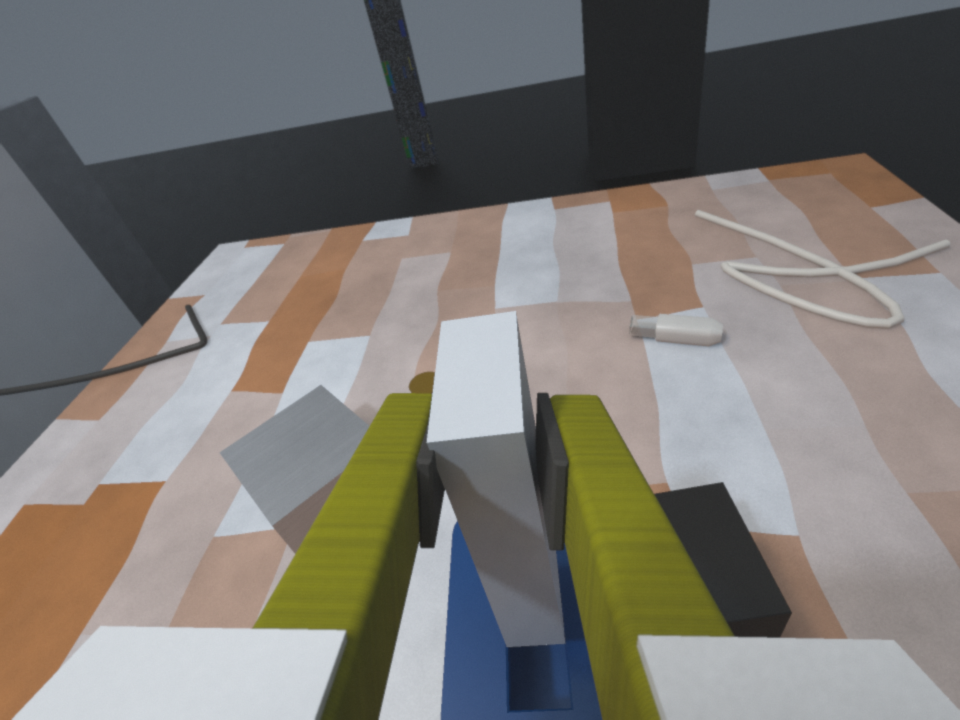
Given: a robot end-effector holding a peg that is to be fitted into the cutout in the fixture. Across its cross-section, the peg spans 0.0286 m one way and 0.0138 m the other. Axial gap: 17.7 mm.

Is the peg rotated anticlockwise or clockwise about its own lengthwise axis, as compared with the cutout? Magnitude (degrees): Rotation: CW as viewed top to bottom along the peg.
0°
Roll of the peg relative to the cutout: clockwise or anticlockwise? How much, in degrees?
0°
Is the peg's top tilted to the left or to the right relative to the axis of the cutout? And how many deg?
0°
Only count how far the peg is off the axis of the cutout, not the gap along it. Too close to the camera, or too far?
Too far.
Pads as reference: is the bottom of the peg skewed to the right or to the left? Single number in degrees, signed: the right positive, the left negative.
10
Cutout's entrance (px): (535, 643)
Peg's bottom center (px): (532, 585)
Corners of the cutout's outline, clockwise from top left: (506, 589), (558, 585), (570, 707), (509, 710)
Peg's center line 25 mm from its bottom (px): (519, 534)
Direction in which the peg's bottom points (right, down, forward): [0.18, 0.74, 0.64]
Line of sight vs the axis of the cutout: 21°
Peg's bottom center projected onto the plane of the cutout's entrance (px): (539, 614)
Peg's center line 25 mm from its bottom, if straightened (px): (518, 533)
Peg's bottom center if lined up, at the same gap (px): (527, 615)
